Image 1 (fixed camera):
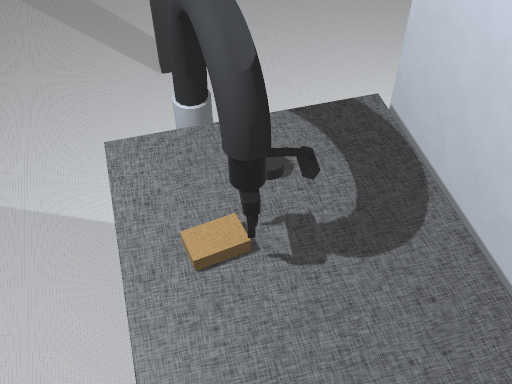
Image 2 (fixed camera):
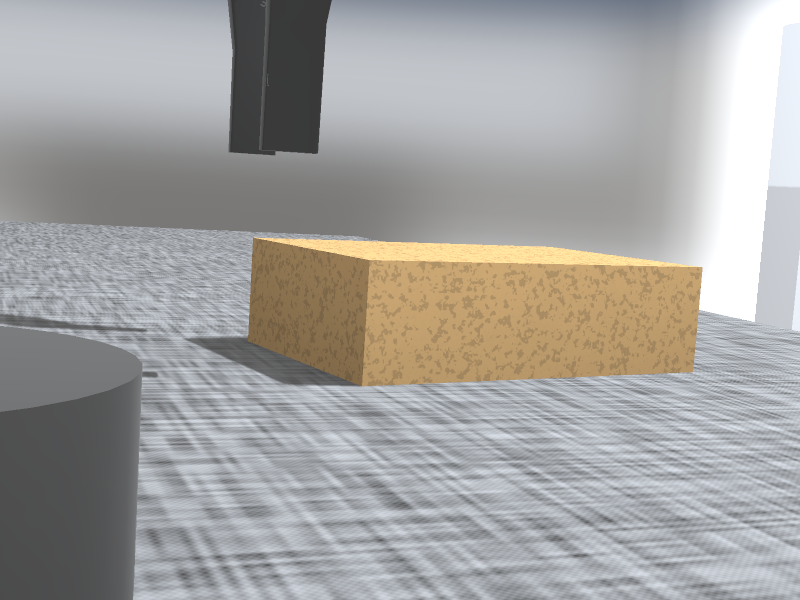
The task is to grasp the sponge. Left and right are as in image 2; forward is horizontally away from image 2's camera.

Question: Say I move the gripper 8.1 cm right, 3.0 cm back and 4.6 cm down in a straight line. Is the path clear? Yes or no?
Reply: No
